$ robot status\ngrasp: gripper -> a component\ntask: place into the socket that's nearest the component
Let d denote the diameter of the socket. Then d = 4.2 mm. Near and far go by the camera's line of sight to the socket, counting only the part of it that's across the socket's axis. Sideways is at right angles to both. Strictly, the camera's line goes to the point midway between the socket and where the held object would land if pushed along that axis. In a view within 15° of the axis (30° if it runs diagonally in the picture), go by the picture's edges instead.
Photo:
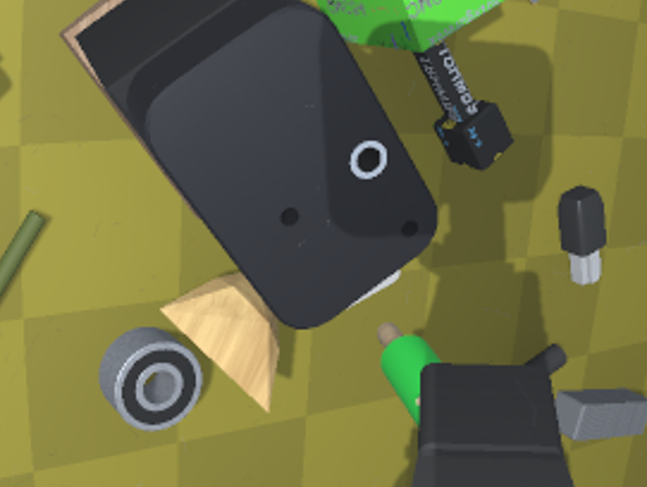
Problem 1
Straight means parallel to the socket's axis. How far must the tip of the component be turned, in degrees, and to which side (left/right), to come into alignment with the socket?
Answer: 3.1 degrees, left
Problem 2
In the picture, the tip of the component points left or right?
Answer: right
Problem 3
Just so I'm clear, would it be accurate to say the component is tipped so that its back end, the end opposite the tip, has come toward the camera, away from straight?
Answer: Yes
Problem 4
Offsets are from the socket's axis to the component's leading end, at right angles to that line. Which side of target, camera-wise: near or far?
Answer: Far.
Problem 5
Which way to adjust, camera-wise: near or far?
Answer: Near.
